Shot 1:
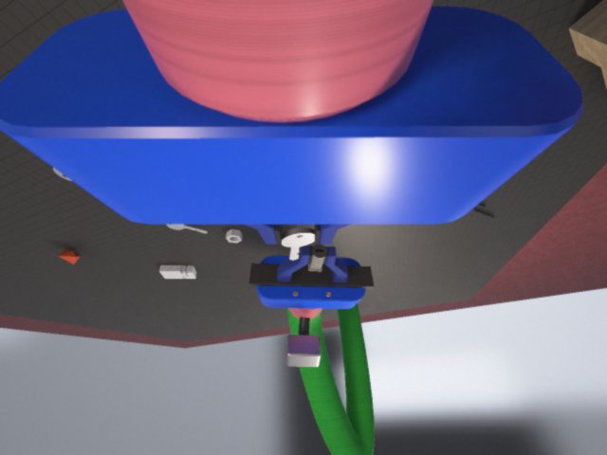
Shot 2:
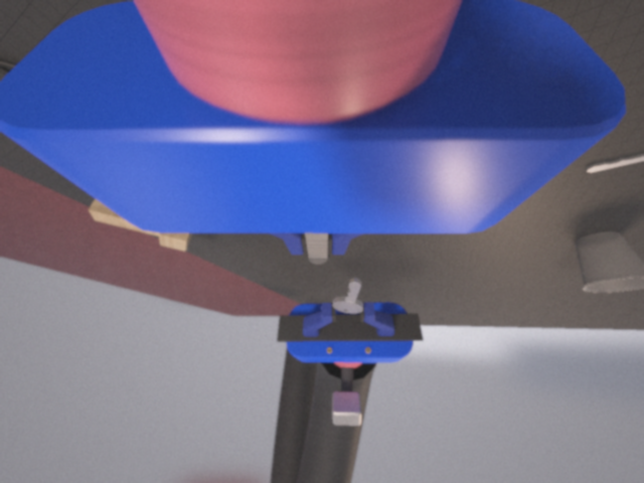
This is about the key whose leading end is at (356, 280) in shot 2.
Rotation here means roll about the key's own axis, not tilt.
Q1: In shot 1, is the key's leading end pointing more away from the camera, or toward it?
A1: Away

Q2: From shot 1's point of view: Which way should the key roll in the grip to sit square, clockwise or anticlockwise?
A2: Clockwise

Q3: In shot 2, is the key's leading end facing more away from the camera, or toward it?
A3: Toward
